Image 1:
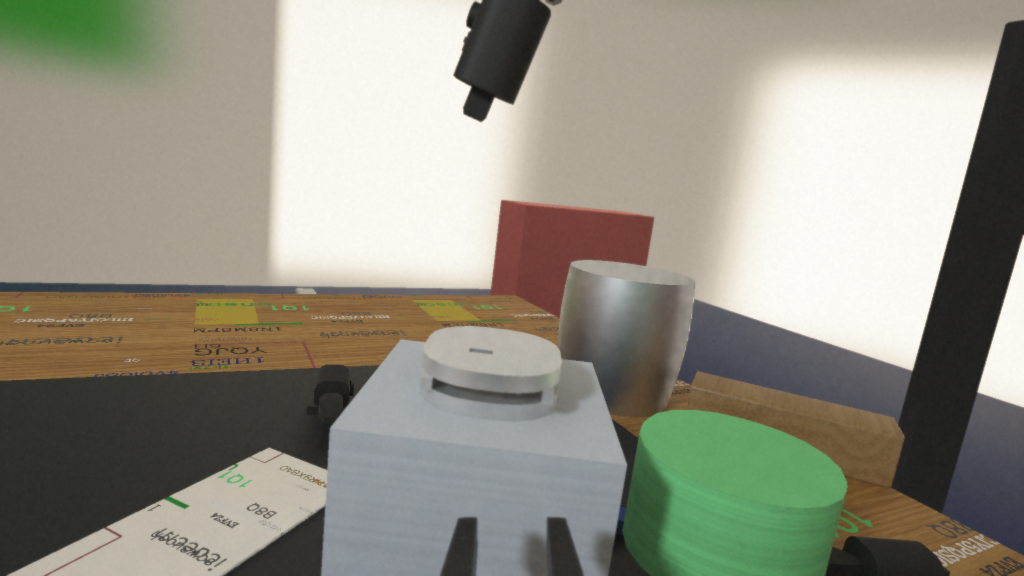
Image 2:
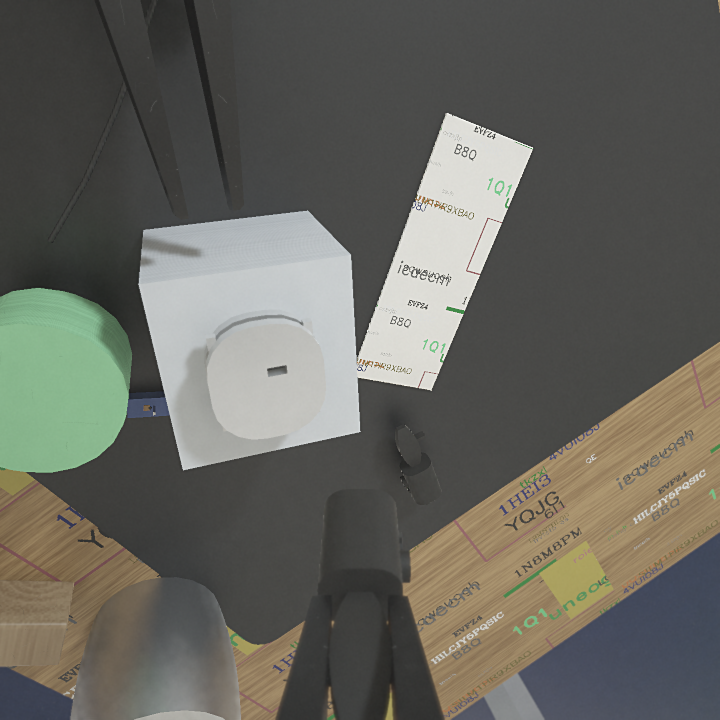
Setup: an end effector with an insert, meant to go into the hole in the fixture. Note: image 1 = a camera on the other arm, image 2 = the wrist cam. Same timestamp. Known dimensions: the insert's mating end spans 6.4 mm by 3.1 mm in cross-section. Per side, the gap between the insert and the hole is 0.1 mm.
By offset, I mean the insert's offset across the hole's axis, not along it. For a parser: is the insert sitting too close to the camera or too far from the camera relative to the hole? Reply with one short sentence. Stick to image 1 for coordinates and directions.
It is too far from the camera.
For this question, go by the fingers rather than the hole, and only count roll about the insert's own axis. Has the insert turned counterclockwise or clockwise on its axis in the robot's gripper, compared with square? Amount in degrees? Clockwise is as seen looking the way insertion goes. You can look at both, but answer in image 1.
0 degrees
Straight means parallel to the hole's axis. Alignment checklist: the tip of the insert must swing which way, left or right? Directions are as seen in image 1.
right
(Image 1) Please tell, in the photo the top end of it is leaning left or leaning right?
right
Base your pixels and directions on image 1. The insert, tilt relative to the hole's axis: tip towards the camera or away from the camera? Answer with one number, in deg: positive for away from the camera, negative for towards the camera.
3
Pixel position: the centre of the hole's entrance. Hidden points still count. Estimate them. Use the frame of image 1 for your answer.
[481, 351]
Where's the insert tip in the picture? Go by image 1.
[472, 118]
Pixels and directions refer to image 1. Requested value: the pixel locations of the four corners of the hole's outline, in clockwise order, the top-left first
[470, 348], [493, 350], [492, 354], [468, 351]
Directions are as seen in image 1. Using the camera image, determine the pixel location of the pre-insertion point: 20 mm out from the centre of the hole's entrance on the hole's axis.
[488, 281]
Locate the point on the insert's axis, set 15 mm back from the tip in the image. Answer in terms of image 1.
[494, 63]
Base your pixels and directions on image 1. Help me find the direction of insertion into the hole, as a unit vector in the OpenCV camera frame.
[-0.12, 0.97, 0.19]
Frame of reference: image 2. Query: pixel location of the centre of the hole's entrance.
[277, 371]
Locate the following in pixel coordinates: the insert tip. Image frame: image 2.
[360, 493]
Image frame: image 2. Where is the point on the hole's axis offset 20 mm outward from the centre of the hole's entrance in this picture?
[288, 401]
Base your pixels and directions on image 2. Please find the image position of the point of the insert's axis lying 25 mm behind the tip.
[360, 571]
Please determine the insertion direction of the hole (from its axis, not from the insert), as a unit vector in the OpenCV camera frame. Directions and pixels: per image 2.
[-0.29, -0.44, 0.85]
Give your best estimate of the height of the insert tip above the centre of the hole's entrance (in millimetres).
62.5
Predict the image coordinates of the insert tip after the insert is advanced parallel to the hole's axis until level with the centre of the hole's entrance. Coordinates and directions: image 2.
[306, 376]
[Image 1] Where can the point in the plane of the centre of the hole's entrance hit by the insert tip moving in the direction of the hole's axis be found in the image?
[449, 342]
